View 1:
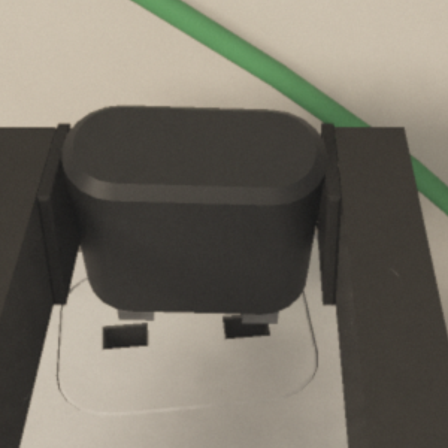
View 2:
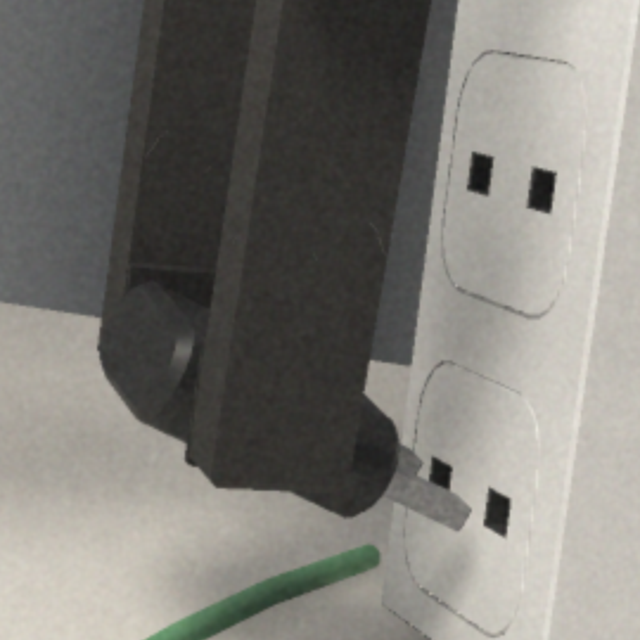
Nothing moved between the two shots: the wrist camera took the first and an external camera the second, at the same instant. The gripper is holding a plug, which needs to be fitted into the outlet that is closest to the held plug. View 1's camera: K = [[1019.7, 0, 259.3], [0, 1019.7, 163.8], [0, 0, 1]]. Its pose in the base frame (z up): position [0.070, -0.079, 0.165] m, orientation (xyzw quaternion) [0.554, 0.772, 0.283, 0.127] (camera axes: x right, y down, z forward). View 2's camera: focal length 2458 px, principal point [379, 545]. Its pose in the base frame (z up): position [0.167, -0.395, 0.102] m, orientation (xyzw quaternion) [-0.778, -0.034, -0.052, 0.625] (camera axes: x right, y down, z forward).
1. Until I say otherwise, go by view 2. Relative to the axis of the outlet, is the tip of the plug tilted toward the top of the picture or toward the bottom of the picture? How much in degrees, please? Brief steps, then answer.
Tip at [435, 490]
50 mm back along its center line: [154, 353]
If it were straight, that would be at [119, 475]
The difference has a component of 123.2 px toward the top of the picture
At about 6.96 px/mm, that's 123.2 / 6.96 = 17.7 mm
Its back end leans asin(17.7 / 50) = 21° that way, so its tip points toward the bottom of the picture
=> 21° down
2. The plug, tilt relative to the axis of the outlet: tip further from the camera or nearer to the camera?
Further
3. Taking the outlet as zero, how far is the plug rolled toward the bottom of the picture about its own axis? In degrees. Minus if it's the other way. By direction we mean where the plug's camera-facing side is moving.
7
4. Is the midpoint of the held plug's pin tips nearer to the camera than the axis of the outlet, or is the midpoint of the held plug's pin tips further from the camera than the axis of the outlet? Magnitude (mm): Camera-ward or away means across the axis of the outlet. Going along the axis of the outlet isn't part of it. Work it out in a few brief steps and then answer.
View 2: tip at [435, 490], outlet at [467, 495]
View 1: tip at [198, 312], outlet at [186, 330]
Let g be the gap along the axis, d the offset away from view 2's camera, and s the offset downward in view 2
s ≈ -0.6 mm
In view 2 it looks 4.9 mm out along the axis: 0.91 g + 0.42 d = 4.9
In view 1 it looks 2.5 mm across the axis (right is positive): 0.97 d - 0.22 s = 2.5
Solving: g = 4.3 mm, d = 2.4 mm
=> 2.4 mm further
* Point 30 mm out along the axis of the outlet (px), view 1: [178, 200]
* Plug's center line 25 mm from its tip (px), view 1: [197, 245]
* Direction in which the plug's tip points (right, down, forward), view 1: [-0.04, 0.55, 0.83]
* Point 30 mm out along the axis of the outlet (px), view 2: [282, 487]
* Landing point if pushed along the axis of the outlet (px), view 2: [461, 491]
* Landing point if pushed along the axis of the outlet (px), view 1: [199, 330]
